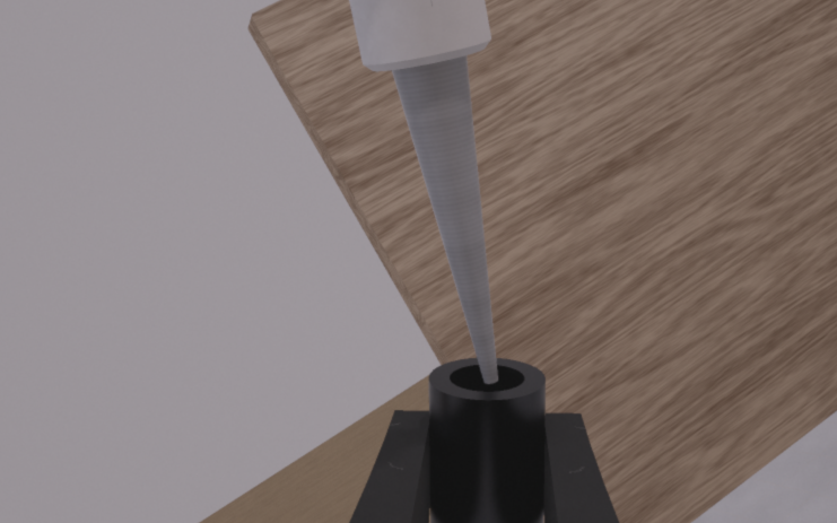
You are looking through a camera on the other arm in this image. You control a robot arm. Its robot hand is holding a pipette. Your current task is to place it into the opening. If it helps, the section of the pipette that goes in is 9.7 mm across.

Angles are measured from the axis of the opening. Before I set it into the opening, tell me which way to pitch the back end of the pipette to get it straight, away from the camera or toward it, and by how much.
Away from the camera by 3°
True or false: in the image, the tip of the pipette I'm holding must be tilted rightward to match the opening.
False
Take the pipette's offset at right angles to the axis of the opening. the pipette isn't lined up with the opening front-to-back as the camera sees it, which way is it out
forward, toward the camera
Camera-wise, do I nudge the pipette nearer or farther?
farther
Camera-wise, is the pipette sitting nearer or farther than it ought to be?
nearer
